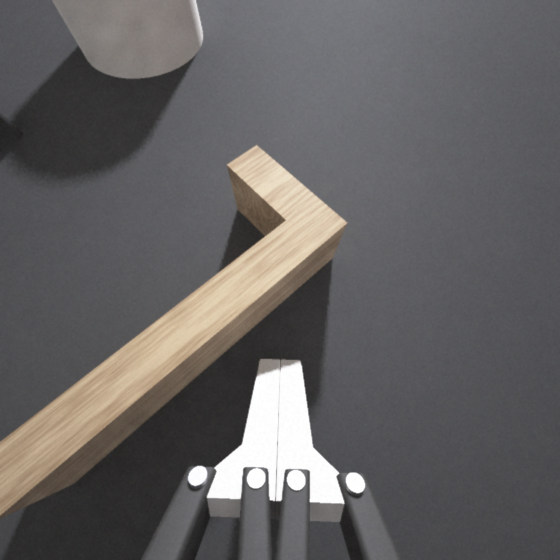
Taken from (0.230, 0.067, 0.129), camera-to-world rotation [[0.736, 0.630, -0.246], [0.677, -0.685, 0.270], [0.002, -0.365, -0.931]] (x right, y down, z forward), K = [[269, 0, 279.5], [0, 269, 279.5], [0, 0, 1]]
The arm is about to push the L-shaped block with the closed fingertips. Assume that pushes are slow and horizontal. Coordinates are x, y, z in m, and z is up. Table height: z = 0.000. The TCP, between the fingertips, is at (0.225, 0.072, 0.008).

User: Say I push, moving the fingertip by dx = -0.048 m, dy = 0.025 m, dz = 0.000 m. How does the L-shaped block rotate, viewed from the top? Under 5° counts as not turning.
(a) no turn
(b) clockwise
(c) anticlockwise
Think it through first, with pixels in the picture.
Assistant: The push goes from (280, 367) to (242, 260).
In the picture, it goes mostly up.
The center of mass is at (218, 301). Projected to the push's height, it's at (222, 306).
The push's line passes right of the center of mass.
Pushing up, right of the center of mass, turns it counterclockwise.
Answer: c
